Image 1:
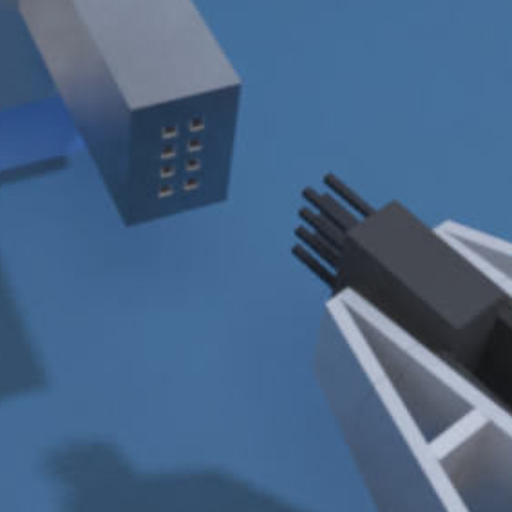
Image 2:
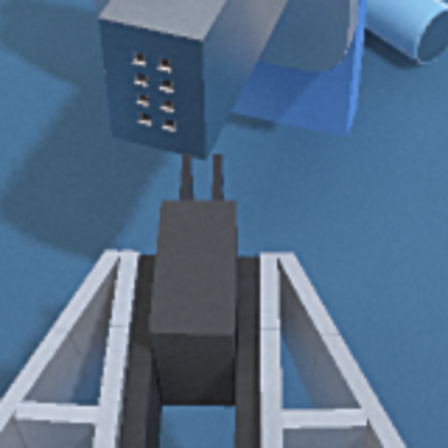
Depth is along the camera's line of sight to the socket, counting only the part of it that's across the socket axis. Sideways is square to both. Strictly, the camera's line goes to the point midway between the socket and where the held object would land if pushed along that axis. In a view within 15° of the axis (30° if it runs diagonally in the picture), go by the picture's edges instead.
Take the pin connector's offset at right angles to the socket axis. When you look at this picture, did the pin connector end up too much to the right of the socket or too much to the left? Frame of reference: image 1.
right
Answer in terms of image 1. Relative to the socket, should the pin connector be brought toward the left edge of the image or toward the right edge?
It should be brought toward the left edge.
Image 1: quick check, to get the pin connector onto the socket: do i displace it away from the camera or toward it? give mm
toward the camera, 5.7 mm
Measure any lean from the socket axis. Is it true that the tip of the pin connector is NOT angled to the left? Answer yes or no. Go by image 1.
no
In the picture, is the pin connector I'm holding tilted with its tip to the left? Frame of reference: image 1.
Yes
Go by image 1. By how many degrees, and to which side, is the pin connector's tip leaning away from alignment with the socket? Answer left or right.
16 degrees, left
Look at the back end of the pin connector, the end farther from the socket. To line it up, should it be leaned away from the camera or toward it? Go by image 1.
Toward it
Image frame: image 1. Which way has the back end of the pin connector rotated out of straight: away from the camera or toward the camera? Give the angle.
Away from the camera, 8°
